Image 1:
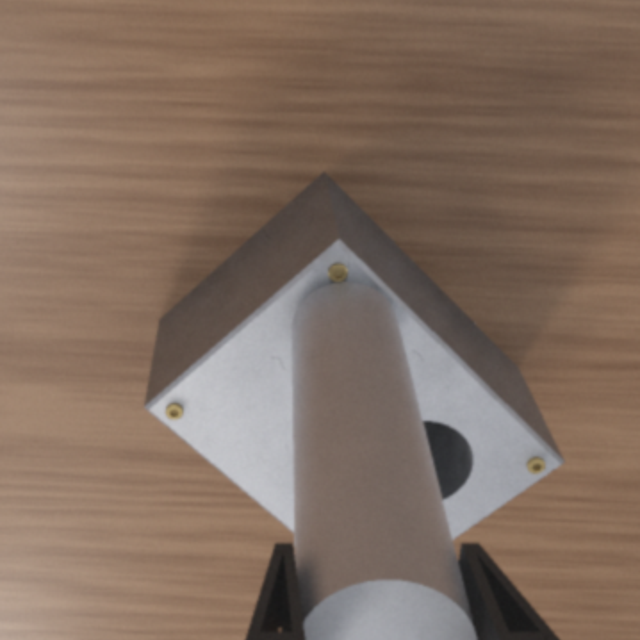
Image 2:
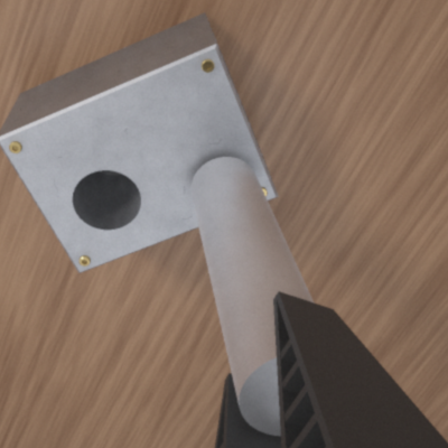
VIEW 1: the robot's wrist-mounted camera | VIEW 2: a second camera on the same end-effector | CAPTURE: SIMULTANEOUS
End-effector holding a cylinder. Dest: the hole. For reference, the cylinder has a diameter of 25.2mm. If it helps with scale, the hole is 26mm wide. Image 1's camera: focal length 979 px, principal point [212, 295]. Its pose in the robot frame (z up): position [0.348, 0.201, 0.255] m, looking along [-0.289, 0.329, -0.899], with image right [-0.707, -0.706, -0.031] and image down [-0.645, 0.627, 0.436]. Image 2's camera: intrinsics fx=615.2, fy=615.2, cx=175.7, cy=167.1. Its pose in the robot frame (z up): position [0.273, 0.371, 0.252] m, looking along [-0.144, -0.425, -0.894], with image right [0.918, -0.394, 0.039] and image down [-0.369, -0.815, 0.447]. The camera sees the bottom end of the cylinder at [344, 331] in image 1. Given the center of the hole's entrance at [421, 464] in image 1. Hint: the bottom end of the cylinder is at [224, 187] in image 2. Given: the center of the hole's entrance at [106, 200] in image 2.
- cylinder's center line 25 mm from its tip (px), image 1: [351, 382]
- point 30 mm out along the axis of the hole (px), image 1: [442, 542]
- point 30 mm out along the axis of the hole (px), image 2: [101, 245]
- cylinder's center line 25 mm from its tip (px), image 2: [235, 221]
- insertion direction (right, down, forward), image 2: [-0.04, -0.45, 0.89]
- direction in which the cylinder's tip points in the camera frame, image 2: [-0.08, -0.43, 0.90]
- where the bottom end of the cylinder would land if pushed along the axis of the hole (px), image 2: [223, 185]
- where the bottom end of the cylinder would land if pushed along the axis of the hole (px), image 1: [343, 327]
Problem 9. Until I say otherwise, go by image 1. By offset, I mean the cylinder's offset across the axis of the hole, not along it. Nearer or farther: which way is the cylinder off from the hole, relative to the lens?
Nearer
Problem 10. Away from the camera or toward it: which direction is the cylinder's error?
Toward the camera.
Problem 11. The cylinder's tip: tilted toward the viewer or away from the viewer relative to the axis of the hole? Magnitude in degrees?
2° away
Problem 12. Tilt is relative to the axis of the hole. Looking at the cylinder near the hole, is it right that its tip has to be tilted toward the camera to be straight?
Yes
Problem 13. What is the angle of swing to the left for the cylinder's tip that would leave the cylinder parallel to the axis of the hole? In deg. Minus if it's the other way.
1
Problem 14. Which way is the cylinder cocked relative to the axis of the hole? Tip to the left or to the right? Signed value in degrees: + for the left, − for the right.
-1
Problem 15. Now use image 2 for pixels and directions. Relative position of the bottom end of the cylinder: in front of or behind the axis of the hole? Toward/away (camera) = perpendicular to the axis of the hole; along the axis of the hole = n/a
in front
